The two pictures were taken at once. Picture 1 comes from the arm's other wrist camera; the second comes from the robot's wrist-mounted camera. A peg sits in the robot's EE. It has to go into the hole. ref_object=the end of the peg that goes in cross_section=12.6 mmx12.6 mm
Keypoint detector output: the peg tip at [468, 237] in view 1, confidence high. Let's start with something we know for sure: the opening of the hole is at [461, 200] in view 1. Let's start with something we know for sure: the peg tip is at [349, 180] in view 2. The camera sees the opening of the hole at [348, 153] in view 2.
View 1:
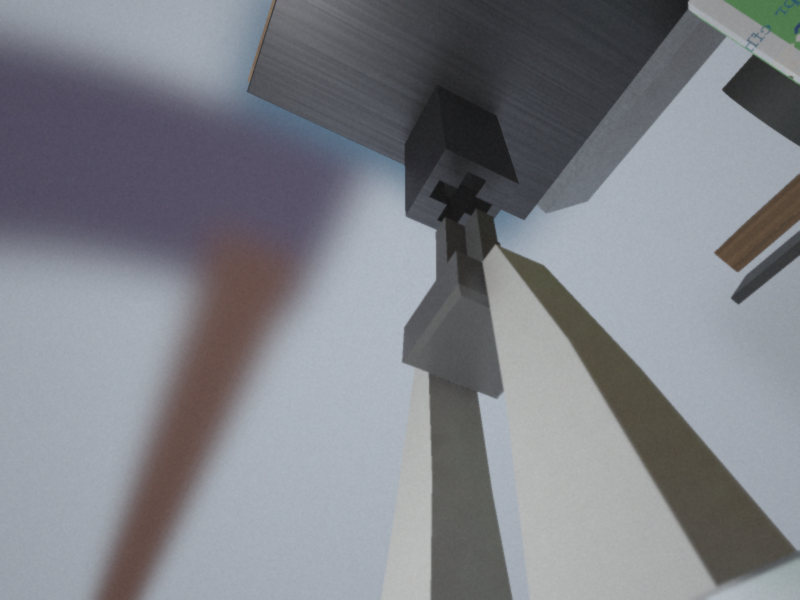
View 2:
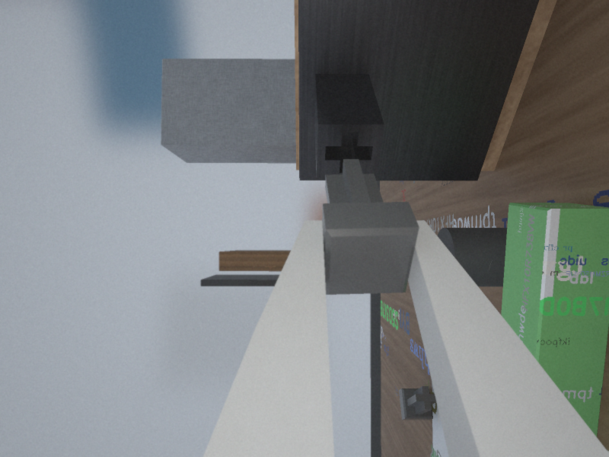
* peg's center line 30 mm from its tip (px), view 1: [478, 338]
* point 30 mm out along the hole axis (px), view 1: [475, 291]
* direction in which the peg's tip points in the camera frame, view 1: [0.05, -0.62, 0.79]
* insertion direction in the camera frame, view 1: [0.00, -0.66, 0.75]
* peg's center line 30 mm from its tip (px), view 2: [367, 257]
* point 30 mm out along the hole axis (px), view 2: [359, 222]
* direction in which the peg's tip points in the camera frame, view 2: [-0.03, -0.61, 0.79]
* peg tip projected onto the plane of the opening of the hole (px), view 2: [345, 155]
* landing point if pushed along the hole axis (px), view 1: [462, 205]
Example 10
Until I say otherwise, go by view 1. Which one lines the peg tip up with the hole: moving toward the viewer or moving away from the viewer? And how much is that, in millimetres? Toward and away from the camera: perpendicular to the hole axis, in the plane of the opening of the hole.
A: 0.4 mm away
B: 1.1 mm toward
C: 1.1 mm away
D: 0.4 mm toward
B
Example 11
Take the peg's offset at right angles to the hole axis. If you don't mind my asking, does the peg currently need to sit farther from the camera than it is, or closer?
closer
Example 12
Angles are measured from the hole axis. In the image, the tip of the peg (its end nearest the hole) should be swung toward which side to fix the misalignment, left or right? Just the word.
left
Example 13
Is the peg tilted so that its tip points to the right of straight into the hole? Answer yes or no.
yes
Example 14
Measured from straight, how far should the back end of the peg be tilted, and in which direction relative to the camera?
4°, away from the camera
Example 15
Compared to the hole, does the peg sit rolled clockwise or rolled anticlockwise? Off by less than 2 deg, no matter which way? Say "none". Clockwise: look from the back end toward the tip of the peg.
none
